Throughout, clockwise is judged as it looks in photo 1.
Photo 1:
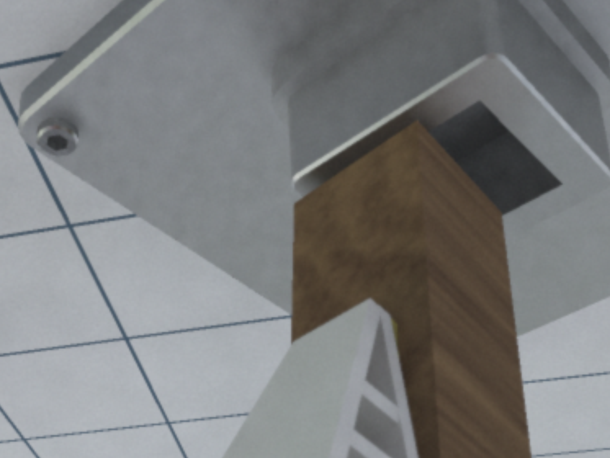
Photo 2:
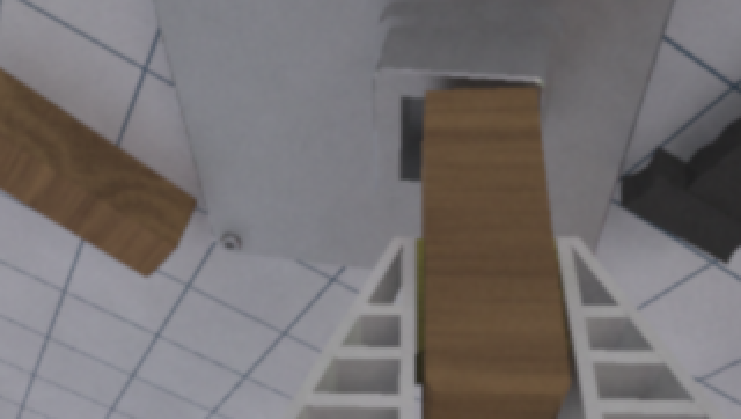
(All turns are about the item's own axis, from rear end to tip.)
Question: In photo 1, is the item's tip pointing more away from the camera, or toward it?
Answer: Away
